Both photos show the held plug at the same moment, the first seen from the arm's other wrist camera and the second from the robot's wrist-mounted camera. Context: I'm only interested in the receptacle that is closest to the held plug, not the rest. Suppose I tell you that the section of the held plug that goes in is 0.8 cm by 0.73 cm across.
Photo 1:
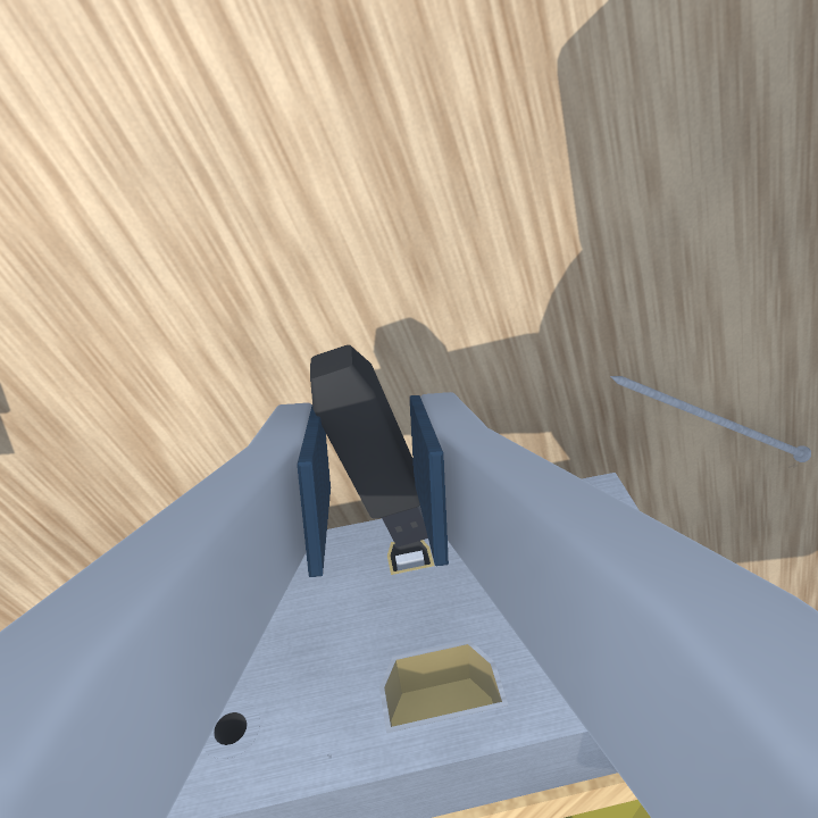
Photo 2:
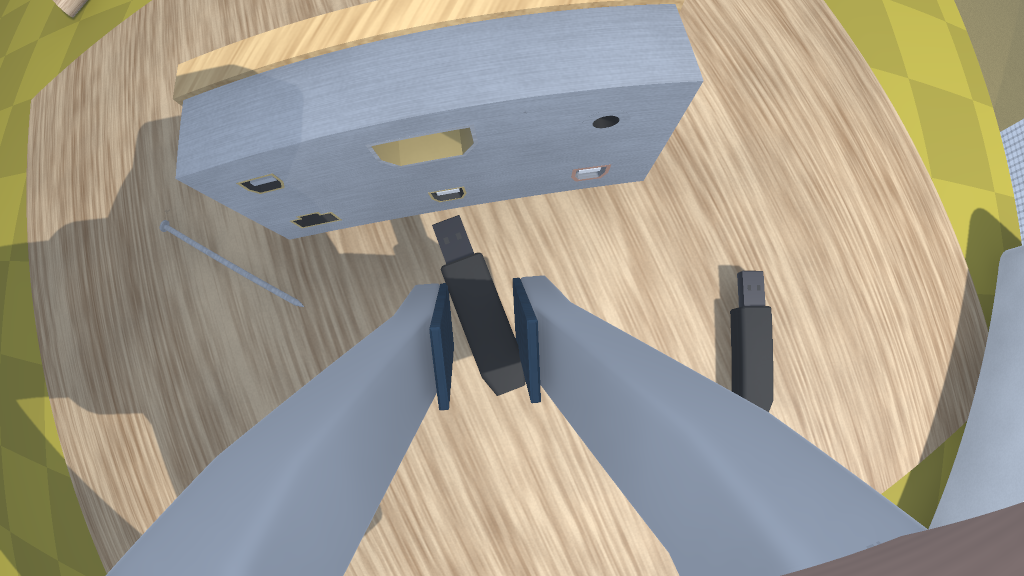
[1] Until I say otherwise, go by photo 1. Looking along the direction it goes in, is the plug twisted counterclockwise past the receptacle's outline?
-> No.
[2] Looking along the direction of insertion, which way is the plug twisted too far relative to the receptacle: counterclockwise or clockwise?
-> clockwise
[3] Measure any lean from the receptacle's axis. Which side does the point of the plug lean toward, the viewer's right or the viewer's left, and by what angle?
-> The viewer's right, 13°
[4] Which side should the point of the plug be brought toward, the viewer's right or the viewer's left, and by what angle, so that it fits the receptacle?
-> The viewer's left, 13°
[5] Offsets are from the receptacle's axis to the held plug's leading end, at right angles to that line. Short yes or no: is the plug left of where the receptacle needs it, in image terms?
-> No
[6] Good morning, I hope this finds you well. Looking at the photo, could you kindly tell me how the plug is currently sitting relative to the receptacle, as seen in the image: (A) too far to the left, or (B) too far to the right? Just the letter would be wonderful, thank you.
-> B
